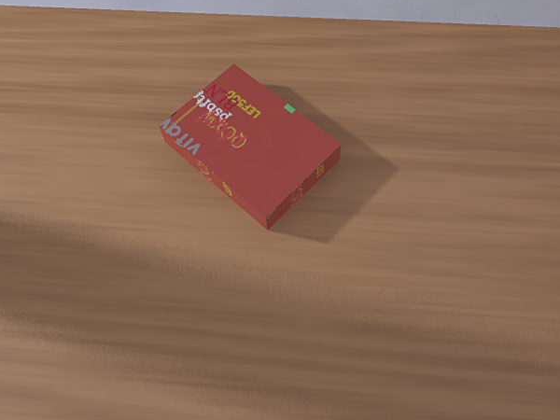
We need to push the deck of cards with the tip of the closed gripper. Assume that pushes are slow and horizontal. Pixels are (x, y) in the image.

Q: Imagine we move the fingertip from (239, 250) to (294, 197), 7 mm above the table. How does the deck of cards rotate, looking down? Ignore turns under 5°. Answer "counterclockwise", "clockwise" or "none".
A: counterclockwise
